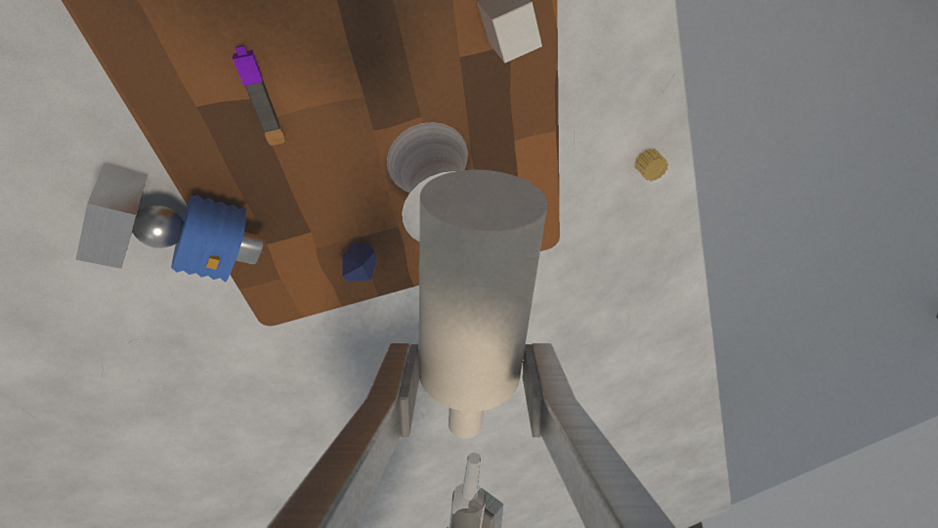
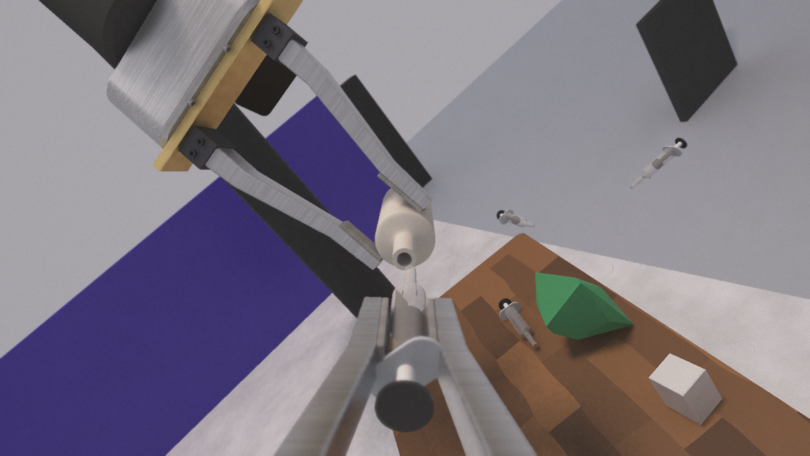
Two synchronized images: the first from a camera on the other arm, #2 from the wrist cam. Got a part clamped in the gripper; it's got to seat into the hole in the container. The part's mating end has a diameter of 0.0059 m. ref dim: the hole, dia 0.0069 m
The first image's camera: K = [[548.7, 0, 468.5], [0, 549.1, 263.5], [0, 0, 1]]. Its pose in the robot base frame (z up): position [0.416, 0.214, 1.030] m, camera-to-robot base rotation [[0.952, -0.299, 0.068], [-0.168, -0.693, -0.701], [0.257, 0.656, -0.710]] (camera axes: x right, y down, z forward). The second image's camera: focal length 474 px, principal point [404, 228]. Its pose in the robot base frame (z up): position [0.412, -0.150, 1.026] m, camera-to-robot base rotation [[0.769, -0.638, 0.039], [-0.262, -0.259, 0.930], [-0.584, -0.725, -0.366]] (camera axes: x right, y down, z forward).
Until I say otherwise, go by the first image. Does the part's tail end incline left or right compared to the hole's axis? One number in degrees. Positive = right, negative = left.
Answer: -1
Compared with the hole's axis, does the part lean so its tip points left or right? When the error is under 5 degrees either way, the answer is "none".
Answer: none
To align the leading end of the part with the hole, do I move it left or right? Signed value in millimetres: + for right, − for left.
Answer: -4.2
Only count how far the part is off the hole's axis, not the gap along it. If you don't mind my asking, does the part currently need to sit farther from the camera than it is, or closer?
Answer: closer
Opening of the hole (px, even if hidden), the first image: [465, 424]
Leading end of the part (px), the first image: [474, 458]
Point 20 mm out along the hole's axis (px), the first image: [462, 461]
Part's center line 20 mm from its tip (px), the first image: [469, 491]
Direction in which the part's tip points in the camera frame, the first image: [0.07, -0.82, -0.57]
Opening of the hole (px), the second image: [404, 259]
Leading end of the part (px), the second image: [410, 270]
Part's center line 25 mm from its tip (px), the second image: [409, 298]
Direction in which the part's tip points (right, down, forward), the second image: [0.03, -0.34, 0.94]
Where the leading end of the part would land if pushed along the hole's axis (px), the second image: [410, 253]
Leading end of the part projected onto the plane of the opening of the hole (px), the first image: [477, 423]
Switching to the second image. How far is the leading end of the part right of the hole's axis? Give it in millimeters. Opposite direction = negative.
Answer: 2.9
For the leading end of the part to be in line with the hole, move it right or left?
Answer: Left
